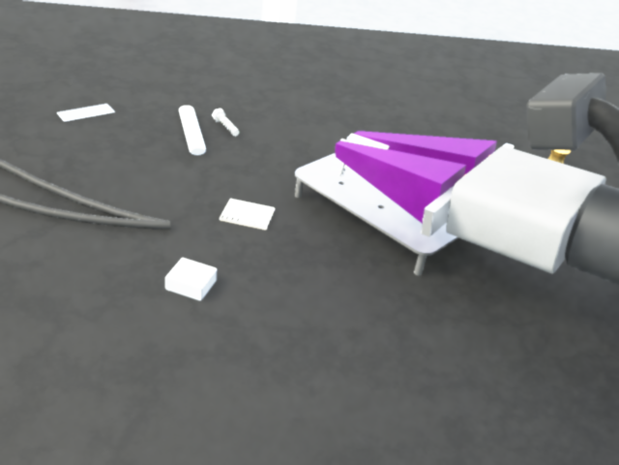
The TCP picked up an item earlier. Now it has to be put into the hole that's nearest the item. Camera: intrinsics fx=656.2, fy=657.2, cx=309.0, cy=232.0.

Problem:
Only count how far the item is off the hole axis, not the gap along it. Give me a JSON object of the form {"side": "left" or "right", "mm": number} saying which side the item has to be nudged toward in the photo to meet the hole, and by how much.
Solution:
{"side": "right", "mm": 1.4}
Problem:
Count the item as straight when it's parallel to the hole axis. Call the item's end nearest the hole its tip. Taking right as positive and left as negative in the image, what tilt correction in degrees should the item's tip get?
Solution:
9°
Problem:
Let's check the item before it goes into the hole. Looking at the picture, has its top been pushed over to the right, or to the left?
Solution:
Right
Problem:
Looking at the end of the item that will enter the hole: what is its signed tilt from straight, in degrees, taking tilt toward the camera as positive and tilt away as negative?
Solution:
-5°
